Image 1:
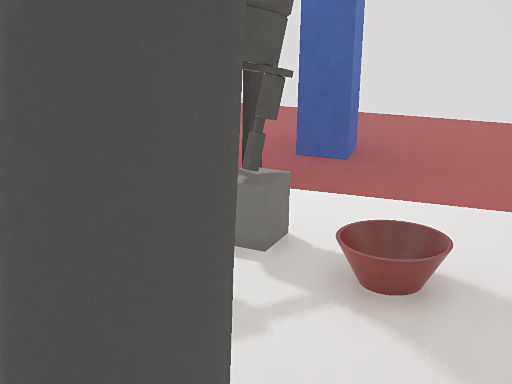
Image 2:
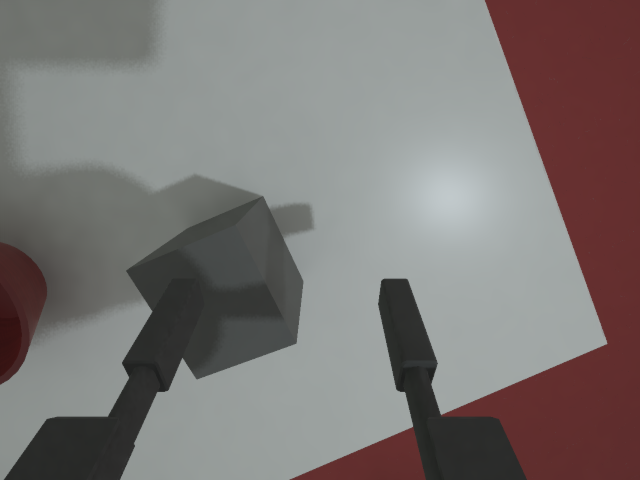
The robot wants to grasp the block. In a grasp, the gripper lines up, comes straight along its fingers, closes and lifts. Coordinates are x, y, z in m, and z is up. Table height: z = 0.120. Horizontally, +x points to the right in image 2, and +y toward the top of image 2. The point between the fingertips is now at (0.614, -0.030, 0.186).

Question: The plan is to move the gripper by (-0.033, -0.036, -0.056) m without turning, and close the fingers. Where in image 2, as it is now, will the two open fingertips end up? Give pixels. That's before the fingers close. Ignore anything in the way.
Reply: (184, 305) and (296, 305)

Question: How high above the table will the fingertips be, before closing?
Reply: 0.010 m

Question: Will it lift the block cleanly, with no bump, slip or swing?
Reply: No

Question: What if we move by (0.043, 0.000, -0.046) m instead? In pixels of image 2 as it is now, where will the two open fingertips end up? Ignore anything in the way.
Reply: (324, 248) and (452, 248)

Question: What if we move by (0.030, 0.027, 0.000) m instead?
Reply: (285, 216) and (477, 216)

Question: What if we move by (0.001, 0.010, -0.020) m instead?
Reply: (219, 246) and (374, 246)

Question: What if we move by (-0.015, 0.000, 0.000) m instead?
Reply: (159, 292) and (336, 292)

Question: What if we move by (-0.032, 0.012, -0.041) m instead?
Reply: (160, 226) and (294, 226)

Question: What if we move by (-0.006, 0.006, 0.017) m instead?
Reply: (158, 298) and (370, 298)

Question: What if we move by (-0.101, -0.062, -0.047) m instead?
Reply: (59, 355) and (171, 355)

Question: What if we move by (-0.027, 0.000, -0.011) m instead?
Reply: (140, 278) and (302, 278)
